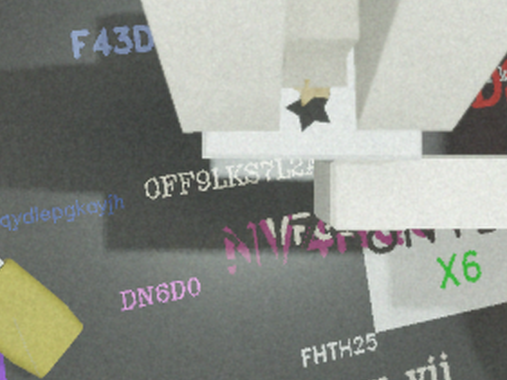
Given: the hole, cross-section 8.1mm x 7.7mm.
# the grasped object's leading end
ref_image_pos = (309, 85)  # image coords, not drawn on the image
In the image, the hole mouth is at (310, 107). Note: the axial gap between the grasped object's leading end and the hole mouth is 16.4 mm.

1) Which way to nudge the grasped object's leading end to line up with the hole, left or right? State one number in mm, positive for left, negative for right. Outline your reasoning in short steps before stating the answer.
Tip at (309, 85), hole at (310, 107)
Gap along the axis ≈ 16.4 mm
Pushed straight in, it lands at (309, 89)
Its miss has a component of 0.9 px left
Scale that way ≈ 6.17 px/mm
Offset = 0.9 / 6.17 = 0.1 mm
Final answer: -0.1
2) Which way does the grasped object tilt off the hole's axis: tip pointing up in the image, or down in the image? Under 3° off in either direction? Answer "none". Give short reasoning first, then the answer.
Tip at (309, 85)
20 mm back along its center line: (315, 40)
If it were straight, that would be at (309, 80)
The difference has a component of 40.1 px up in the image
At about 7.83 px/mm, that's 40.1 / 7.83 = 5.1 mm
Its tail end leans asin(5.1 / 20) = 15° that way, so its tip points down in the image
Final answer: down
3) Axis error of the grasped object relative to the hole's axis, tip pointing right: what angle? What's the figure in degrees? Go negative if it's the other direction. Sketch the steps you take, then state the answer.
Tip at (309, 85)
20 mm back along its center line: (315, 40)
If it were straight, that would be at (309, 80)
The difference has a component of 6.2 px right
At about 7.86 px/mm, that's 6.2 / 7.86 = 0.8 mm
Its tail end leans asin(0.8 / 20) = 2° that way, so its tip points left
Final answer: -2
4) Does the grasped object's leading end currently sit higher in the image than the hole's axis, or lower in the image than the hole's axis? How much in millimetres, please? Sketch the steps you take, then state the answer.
Tip at (309, 85), hole at (310, 107)
Gap along the axis ≈ 16.4 mm
Pushed straight in, it lands at (309, 89)
Its miss has a component of 18.9 px up in the image
Scale that way ≈ 6.16 px/mm
Offset = 18.9 / 6.16 = 3.1 mm
Final answer: 3.1 mm higher
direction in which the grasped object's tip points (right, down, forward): [-0.02, 0.30, 0.95]
